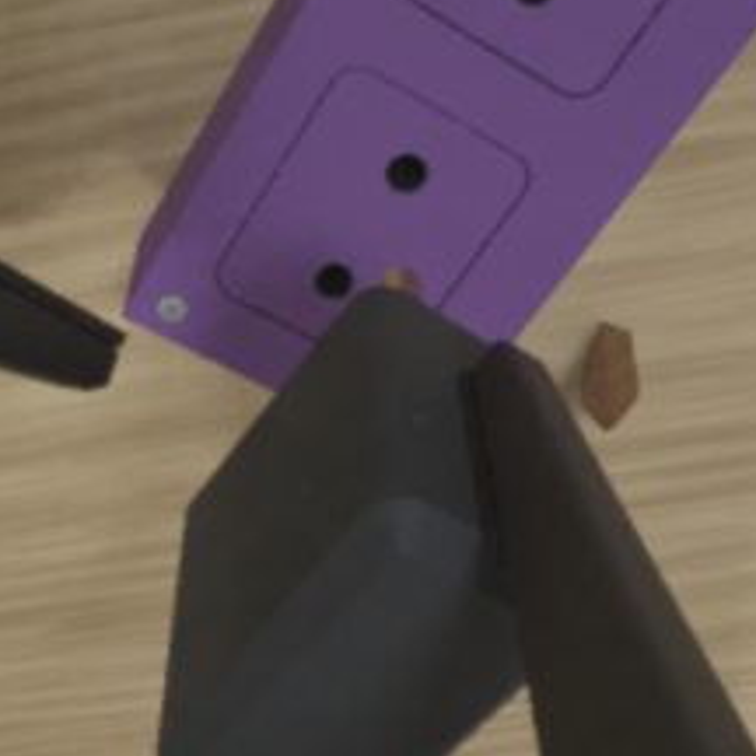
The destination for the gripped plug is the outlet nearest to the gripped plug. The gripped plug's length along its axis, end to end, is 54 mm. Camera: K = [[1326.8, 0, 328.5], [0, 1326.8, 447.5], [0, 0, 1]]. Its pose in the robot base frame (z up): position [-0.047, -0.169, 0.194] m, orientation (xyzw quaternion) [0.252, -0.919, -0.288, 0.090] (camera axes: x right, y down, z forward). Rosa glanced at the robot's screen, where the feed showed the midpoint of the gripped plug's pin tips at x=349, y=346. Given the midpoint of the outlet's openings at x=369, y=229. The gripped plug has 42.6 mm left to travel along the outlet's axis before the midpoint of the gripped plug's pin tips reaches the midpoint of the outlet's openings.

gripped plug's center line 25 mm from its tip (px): x=355, y=484

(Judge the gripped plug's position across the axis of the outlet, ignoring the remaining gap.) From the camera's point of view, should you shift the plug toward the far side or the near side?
The far side

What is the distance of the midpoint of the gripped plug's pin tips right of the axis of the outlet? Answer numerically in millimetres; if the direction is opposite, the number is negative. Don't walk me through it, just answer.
-4

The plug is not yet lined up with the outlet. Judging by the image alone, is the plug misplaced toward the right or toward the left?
Toward the left

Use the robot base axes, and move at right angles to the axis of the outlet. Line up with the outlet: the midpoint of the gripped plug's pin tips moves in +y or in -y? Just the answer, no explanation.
+y
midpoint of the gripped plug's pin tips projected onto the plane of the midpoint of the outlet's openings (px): x=338, y=186
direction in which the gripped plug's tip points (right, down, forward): [-0.01, -0.58, 0.81]

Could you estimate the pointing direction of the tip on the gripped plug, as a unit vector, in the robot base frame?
[0.00, -0.01, -1.00]

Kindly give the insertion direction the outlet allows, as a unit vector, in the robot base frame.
[0.00, 0.00, -1.00]
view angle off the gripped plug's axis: 31°
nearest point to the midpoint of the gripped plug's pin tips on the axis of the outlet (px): x=386, y=395

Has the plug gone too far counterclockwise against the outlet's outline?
No

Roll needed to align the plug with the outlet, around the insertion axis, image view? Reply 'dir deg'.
ccw 4
